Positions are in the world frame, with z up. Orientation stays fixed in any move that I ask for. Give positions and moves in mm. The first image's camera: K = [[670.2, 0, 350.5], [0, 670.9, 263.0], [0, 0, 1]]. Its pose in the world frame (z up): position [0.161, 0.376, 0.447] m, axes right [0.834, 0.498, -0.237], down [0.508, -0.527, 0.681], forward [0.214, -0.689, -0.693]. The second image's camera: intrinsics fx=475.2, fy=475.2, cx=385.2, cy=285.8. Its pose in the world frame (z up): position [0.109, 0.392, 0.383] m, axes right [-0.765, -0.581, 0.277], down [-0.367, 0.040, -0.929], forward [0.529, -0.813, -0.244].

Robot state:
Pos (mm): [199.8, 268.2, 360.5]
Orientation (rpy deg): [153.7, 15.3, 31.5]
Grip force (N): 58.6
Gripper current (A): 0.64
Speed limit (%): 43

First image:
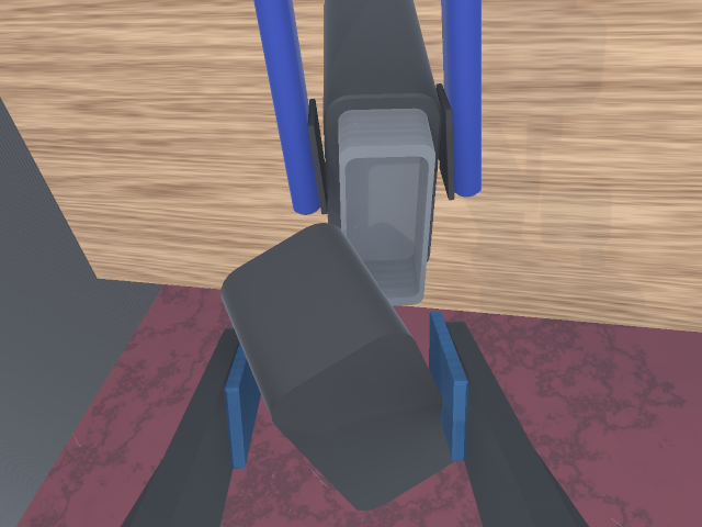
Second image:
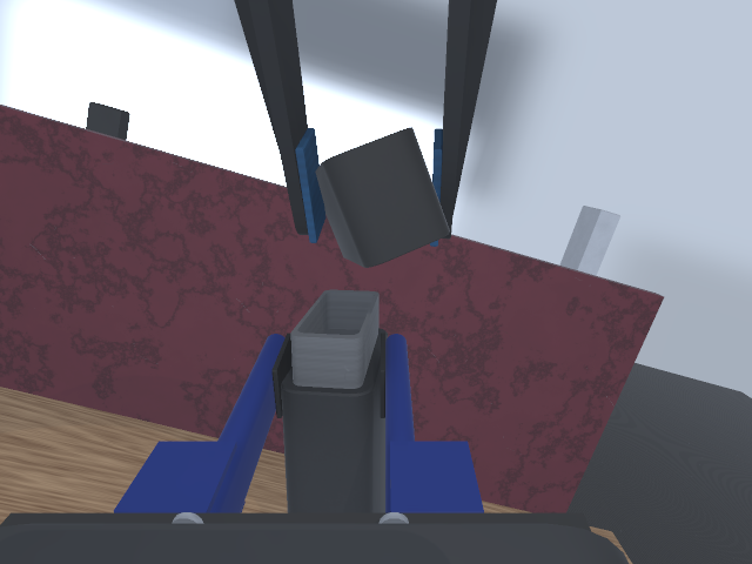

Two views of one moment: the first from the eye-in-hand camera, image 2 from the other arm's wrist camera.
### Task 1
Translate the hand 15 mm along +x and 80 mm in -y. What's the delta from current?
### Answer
[15.0, -80.0, 0.0]

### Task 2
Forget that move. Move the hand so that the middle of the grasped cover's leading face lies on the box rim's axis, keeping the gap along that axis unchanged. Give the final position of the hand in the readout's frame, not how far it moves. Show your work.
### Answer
Now at [199.8, 268.2, 360.5]
Move by [8.0, 14.3, -4.2]
x: 199.8 + 8.0 = 207.8
y: 268.2 + 14.3 = 282.5
z: 360.5 - 4.2 = 356.3
Final answer: [207.8, 282.5, 356.3]
